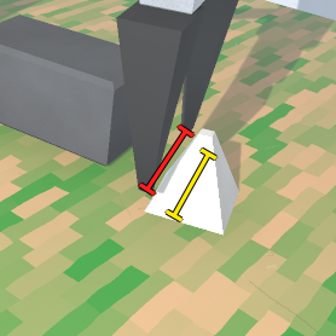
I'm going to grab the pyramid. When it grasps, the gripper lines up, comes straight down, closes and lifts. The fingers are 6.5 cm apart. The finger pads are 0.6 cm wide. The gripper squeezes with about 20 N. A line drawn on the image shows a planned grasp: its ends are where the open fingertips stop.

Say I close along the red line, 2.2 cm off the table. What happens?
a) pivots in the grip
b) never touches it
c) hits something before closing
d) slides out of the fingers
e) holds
b
